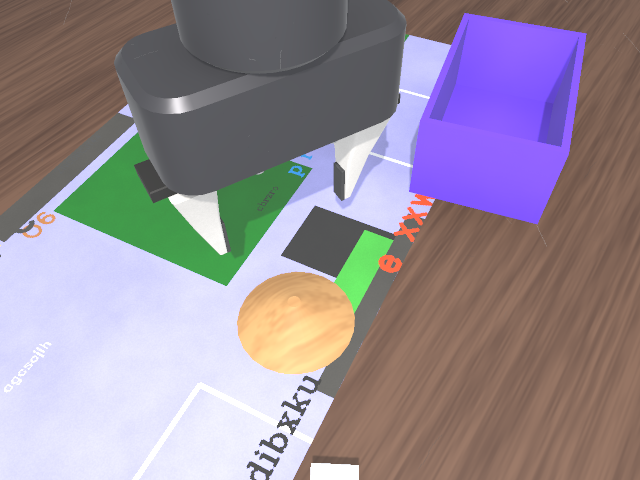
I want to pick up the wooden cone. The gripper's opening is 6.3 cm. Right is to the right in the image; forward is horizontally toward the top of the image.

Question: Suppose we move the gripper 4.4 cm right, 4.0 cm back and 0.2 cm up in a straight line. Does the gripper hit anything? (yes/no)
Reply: no
